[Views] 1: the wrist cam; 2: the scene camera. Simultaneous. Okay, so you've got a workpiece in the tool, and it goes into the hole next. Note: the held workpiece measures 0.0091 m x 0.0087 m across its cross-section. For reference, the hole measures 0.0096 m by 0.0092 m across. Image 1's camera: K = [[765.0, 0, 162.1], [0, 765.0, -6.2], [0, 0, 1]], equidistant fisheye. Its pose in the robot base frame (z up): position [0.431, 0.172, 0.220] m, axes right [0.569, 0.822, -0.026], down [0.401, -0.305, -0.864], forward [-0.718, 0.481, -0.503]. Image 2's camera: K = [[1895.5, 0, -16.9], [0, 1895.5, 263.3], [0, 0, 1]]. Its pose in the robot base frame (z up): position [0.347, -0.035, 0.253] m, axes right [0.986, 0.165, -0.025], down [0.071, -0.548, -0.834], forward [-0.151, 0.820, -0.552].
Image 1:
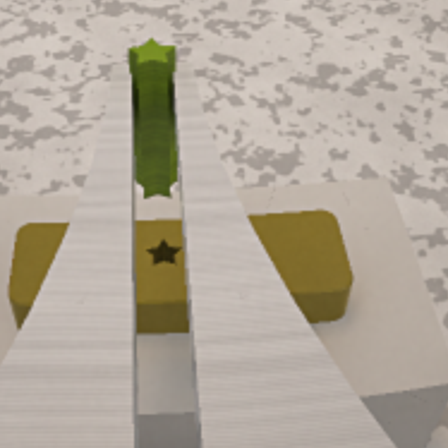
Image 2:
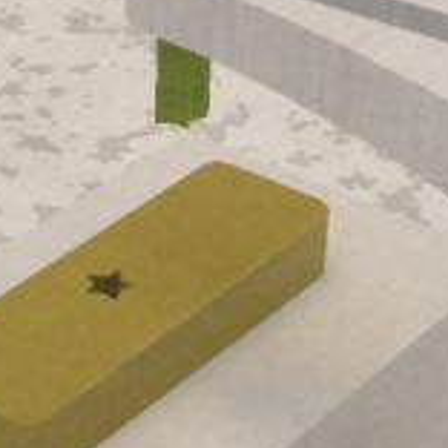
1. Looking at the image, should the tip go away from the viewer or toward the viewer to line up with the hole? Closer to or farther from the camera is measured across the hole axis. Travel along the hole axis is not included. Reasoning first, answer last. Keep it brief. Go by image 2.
Image 2: tip at (179, 116), hole at (108, 283)
Image 1: tip at (157, 186), hole at (163, 252)
Let g be the gap along the axis, d the offset away from image 2's camera, and s the offset to the right in image 2
s ≈ 11.3 mm
In image 2 it looks 27.5 mm out along the axis: 0.83 g + 0.56 d - 0.01 s = 27.5
In image 1 it looks -0.9 mm across the axis (right is positive): 0.79 d + 0.61 s = -0.9
Solving: g = 39.9 mm, d = -9.9 mm
Final answer: away
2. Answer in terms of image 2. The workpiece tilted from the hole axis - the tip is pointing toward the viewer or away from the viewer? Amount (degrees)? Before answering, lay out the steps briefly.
Tip at (179, 116)
10 mm back along its center line: (181, 61)
If it were straight, that would be at (181, 61)
The difference has a component of 0.0 px away from the viewer
At about 2.89 px/mm, that's 0.0 / 2.89 = 0.0 mm
Its top leans asin(0.0 / 10) = 0° that way
Final answer: 0 degrees
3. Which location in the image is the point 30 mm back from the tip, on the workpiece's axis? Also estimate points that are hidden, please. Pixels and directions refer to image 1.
(152, 75)
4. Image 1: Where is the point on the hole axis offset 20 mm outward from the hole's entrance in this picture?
(161, 201)
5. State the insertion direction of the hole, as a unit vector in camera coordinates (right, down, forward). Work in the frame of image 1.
[0.03, 0.86, 0.50]
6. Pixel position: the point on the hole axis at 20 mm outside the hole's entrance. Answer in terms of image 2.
(110, 188)
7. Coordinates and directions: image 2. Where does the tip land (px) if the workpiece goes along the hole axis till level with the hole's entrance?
(171, 317)
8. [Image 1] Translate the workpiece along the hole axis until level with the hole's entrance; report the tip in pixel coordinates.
(161, 296)
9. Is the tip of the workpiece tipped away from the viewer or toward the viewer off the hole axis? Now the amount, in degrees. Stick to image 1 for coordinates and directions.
0 degrees
